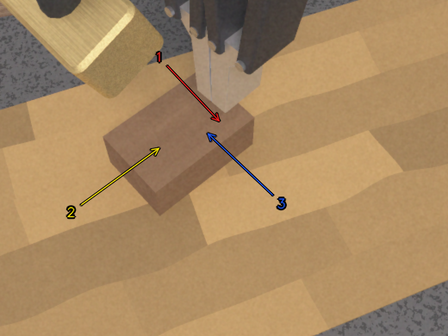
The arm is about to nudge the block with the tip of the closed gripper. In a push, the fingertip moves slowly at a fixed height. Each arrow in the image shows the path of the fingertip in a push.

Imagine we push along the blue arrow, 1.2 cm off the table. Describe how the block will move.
It slides, and turns counterclockwise by about 25° (seen from above).
